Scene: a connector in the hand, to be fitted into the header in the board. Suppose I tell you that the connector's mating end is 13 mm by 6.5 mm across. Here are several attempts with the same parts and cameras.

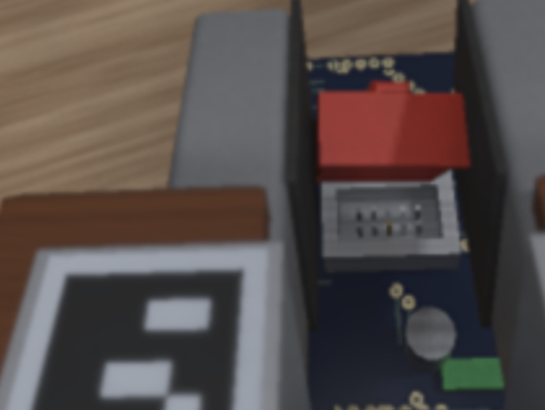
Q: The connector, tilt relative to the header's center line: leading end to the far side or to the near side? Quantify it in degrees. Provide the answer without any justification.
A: 13.2° to the far side
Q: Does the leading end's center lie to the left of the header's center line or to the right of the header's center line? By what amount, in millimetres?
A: 2 mm left

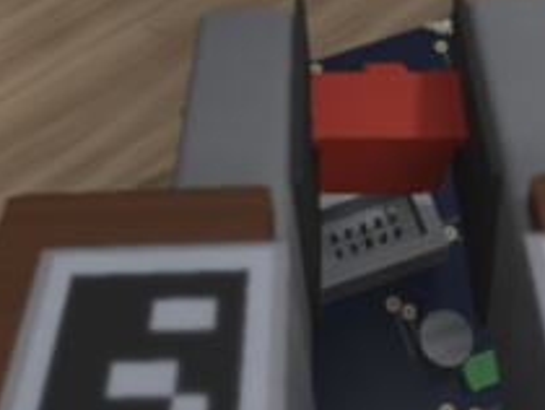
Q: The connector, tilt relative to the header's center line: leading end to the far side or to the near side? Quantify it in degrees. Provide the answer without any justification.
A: 1.7° to the near side
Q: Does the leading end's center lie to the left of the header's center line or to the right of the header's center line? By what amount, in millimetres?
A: 2 mm right

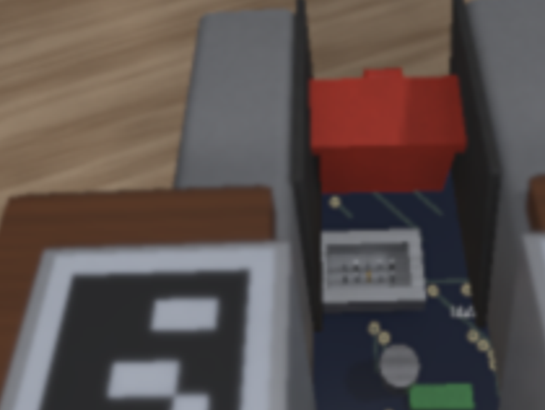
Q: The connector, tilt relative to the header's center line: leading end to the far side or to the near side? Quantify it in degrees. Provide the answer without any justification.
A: 1.9° to the far side
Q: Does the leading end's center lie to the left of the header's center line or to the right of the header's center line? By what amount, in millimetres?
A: 2 mm right

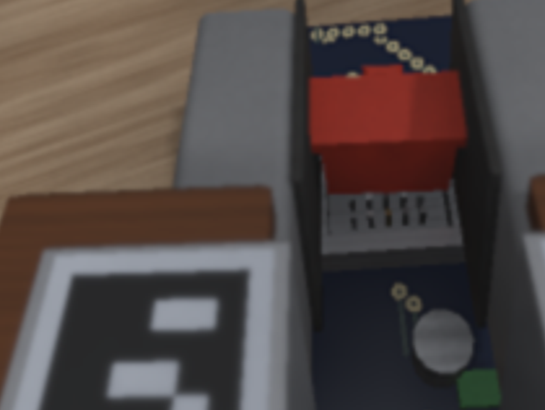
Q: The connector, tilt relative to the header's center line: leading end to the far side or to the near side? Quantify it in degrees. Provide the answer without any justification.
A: 0.0°
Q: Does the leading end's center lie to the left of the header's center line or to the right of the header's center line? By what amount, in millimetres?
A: 0 mm

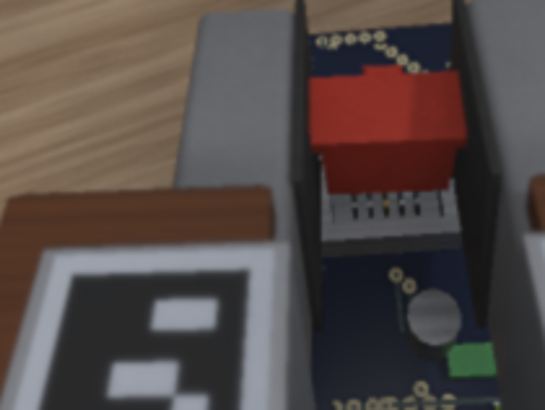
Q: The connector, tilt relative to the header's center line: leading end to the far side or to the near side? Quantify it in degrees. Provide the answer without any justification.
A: 0.0°
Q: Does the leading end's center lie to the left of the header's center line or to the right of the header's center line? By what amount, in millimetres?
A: 0 mm

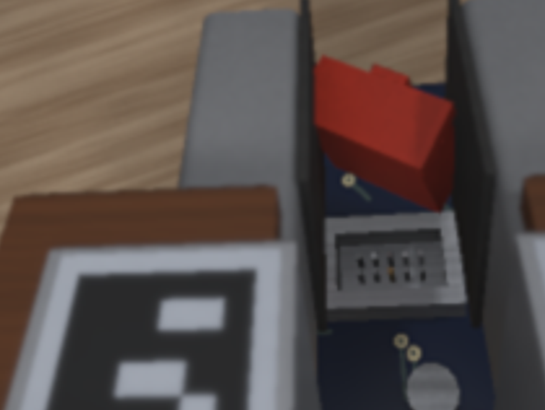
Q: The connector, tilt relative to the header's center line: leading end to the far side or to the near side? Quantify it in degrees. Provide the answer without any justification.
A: 1.0° to the near side
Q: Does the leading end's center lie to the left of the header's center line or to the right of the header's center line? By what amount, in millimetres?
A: 3 mm right

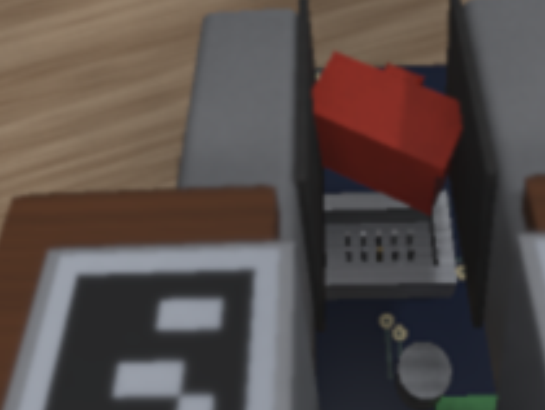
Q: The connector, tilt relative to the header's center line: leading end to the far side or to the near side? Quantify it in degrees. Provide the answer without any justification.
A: 0.3° to the far side
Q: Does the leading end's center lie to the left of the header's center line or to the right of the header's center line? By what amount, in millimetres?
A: 0 mm

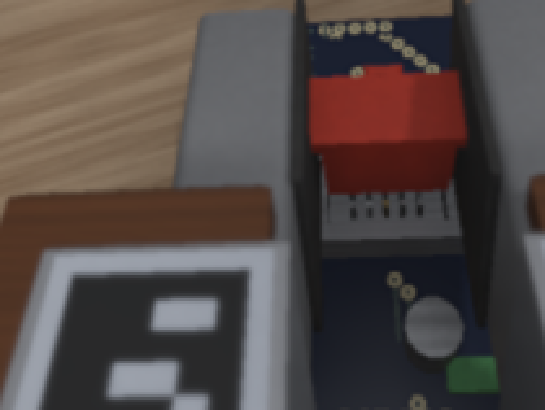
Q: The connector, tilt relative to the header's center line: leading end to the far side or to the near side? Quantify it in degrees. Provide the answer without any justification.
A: 0.0°
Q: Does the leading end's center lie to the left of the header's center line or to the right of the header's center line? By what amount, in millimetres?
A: 0 mm
